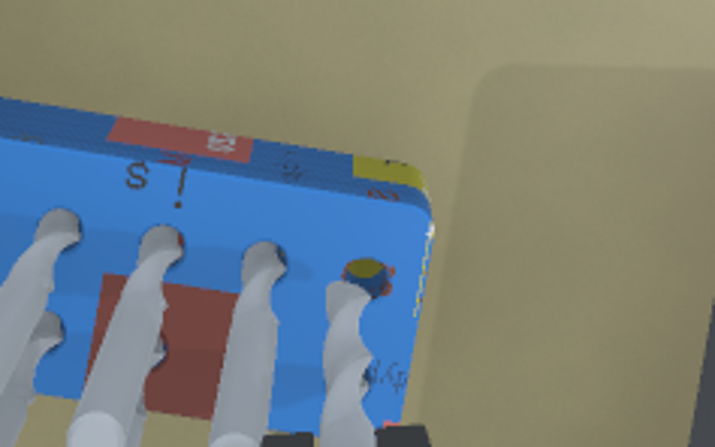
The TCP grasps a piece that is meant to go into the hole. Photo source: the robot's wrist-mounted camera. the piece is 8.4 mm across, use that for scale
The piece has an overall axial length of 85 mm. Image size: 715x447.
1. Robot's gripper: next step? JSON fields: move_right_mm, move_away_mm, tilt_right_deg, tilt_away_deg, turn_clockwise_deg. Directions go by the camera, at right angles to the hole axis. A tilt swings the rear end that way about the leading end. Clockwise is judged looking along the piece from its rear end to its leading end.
{"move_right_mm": 3.4, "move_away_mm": 2.8, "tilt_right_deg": 0, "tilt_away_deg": 0, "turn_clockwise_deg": 0}

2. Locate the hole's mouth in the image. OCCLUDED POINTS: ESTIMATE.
(365, 281)

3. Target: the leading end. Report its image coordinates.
(348, 292)

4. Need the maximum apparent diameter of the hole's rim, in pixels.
44 px

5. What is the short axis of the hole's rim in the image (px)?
43 px

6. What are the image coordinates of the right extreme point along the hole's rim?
(387, 280)

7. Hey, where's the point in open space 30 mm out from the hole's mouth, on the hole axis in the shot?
(368, 362)

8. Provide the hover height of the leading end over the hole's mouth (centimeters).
1.1 cm

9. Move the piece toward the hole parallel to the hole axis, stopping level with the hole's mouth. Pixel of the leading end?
(348, 267)

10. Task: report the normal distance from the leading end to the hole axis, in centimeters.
0.4 cm

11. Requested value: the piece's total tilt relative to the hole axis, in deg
0°
